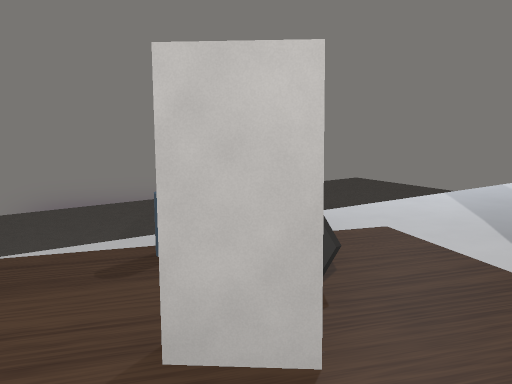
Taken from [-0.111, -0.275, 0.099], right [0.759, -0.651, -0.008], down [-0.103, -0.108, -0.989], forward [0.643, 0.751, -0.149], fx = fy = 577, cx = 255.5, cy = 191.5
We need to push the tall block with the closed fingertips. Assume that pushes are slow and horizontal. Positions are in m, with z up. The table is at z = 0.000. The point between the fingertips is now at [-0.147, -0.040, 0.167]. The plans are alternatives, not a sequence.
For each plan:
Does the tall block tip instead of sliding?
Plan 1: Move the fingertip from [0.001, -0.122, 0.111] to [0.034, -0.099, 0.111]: Yes
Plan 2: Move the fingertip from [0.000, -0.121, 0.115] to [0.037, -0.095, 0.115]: Yes
